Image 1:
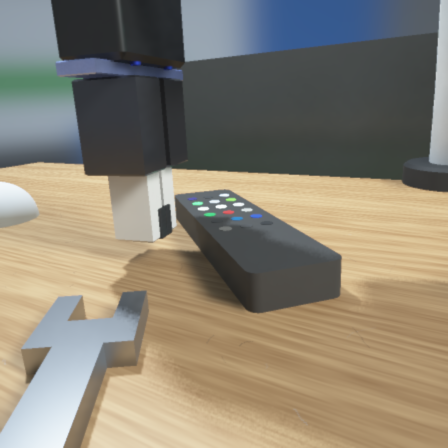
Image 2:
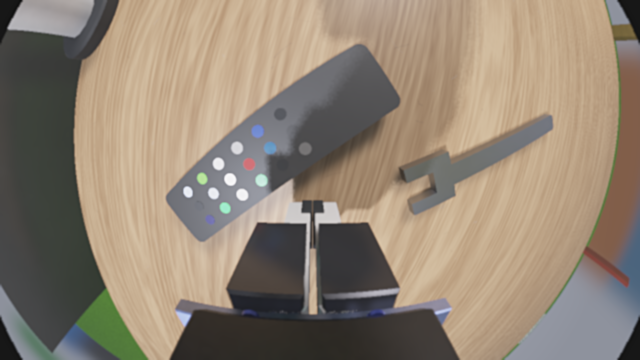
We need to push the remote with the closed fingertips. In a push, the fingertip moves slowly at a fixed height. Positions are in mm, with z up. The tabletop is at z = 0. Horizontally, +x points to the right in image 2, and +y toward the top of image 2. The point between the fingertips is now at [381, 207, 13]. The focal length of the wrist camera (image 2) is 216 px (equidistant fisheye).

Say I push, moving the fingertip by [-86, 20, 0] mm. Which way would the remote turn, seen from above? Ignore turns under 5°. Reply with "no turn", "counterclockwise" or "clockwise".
clockwise

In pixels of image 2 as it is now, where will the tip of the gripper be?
[187, 189]

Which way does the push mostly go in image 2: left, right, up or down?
left

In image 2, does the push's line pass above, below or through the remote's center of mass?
Below it
